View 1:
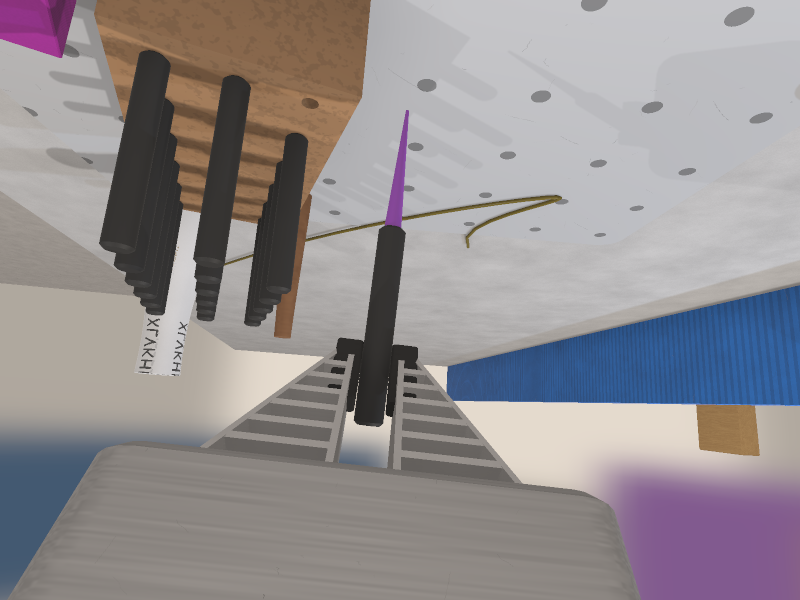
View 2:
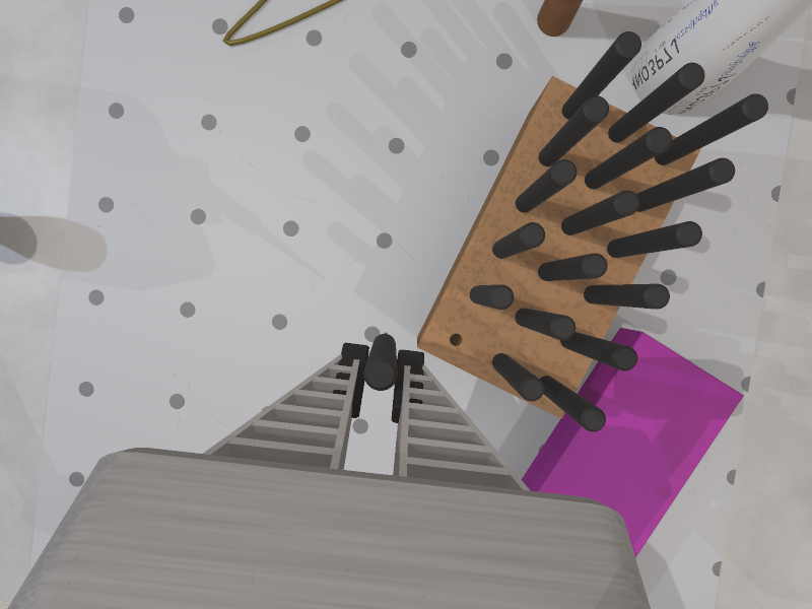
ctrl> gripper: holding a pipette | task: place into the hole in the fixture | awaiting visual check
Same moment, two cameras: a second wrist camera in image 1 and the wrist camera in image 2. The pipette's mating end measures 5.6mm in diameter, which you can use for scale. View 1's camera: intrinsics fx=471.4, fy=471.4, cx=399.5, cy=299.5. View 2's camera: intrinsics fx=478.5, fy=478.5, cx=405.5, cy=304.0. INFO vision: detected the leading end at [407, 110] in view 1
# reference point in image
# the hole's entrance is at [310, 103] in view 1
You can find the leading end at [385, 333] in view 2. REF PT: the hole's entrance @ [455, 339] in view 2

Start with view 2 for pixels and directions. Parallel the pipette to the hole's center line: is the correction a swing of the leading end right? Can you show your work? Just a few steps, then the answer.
Leading end at [385, 333]
50 mm back along its center line: [384, 346]
If it were straight, that would be at [377, 345]
The difference has a component of 6.8 px right
At about 2.65 px/mm, that's 6.8 / 2.65 = 2.6 mm
Its back end leans asin(2.6 / 50) = 3° that way, so its leading end points left
Answer: Yes

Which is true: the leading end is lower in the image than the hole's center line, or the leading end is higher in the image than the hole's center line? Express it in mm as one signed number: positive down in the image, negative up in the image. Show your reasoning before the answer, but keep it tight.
Leading end at [385, 333], hole at [455, 339]
Gap along the axis ≈ 0.2 mm
Pushed straight in, it lands at [385, 333]
Its miss has a component of 6.3 px up in the image
Scale that way ≈ 2.07 px/mm
Offset = 6.3 / 2.07 = 3.0 mm
Answer: -3.0
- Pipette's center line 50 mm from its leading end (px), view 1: [390, 247]
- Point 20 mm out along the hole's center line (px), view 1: [303, 156]
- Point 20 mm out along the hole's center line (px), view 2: [459, 344]
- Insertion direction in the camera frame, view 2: [0.02, -0.03, 1.00]
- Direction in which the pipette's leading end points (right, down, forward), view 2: [-0.03, -0.04, 1.00]
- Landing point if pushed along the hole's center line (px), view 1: [407, 110]

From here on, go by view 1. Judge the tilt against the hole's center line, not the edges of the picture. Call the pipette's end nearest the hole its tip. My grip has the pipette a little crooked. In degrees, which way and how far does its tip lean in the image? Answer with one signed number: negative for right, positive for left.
-3°
